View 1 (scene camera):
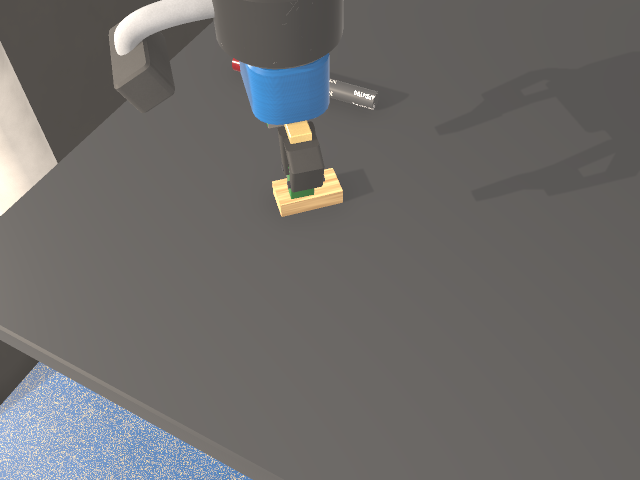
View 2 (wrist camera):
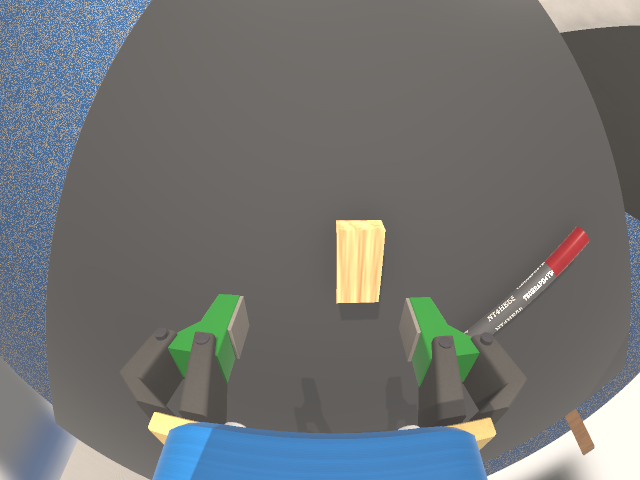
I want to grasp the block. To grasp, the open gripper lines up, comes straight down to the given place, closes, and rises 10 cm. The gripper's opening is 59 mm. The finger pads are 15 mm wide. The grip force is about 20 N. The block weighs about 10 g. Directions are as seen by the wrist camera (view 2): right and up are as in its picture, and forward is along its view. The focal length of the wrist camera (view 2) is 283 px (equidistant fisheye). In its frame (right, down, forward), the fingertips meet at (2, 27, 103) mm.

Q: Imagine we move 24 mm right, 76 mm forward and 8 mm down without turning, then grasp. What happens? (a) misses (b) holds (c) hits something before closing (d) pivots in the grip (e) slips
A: b

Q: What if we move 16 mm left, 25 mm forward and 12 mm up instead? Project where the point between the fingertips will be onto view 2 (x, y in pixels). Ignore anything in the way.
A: (287, 273)

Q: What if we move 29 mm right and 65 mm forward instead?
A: (370, 285)
